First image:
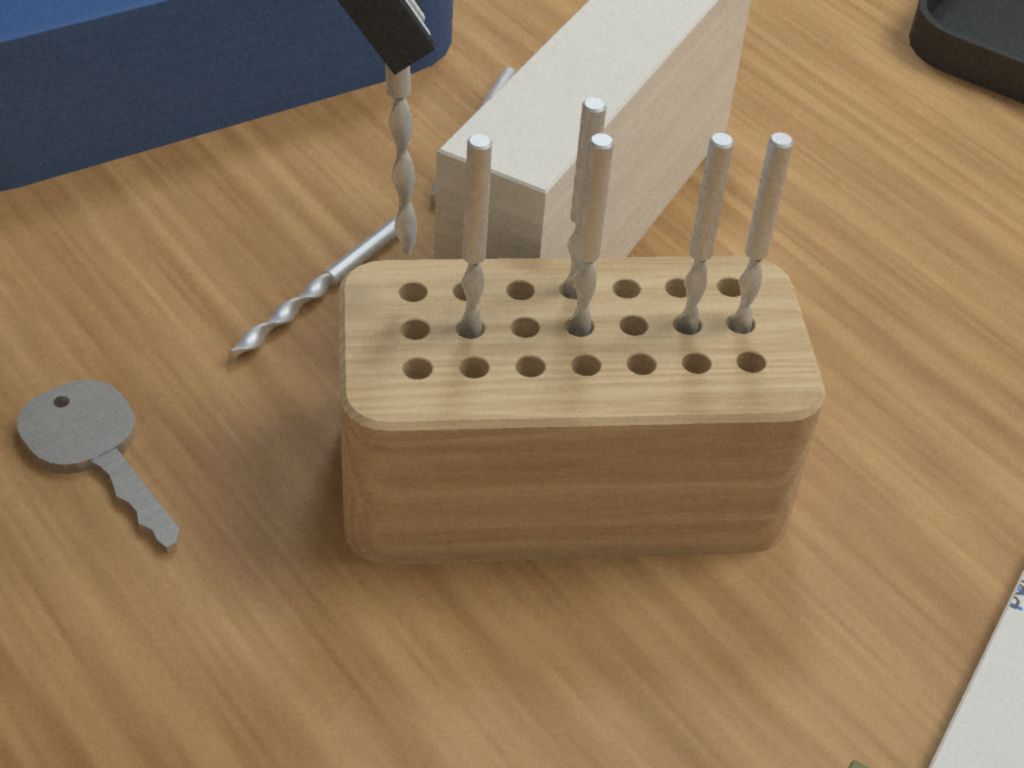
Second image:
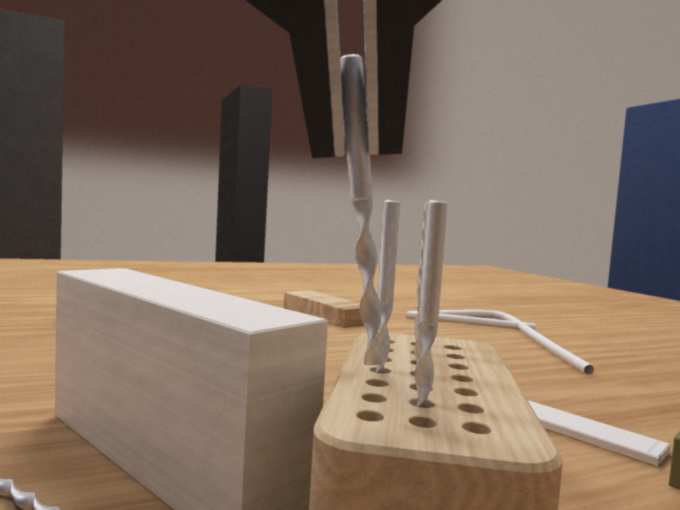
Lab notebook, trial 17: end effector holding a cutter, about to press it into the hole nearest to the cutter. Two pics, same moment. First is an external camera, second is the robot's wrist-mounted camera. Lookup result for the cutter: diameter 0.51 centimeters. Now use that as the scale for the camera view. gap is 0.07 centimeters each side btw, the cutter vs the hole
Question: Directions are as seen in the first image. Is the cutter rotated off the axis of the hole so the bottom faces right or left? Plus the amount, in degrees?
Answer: right, 3°

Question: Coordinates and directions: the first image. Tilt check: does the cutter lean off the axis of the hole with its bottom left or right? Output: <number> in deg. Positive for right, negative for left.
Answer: 3
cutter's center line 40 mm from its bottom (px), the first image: (398, 85)
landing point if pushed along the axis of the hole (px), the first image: (406, 292)
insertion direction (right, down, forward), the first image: [-0.06, 0.70, 0.71]
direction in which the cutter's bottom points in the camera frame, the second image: [0.08, 0.99, 0.11]
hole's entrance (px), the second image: (370, 415)
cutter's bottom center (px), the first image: (406, 249)

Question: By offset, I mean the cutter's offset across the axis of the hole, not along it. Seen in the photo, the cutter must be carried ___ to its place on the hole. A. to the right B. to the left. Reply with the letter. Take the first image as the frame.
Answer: A

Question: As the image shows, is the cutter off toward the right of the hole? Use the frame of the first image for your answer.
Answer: No

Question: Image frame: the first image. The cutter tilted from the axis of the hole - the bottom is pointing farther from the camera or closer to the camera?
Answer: closer

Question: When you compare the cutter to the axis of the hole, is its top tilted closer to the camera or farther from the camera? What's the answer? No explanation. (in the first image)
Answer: farther
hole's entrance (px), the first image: (412, 291)
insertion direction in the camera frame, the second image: [-0.06, 0.99, 0.09]
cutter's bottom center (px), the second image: (374, 363)
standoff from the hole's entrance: 13.0 mm
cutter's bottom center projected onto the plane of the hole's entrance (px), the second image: (371, 418)
